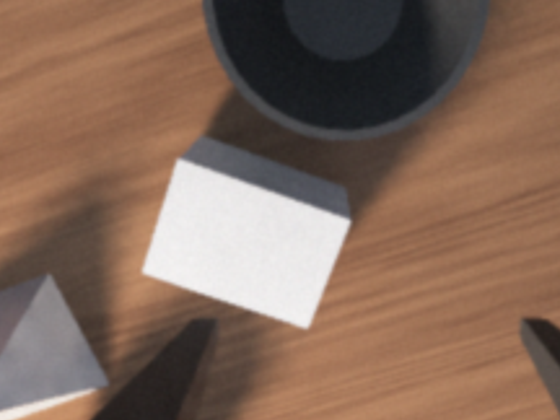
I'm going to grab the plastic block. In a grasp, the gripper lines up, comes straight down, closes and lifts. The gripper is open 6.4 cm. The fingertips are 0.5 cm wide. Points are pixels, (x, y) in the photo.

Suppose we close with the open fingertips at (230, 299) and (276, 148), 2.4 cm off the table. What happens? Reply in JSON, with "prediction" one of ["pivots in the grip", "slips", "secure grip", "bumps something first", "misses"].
{"prediction": "secure grip"}
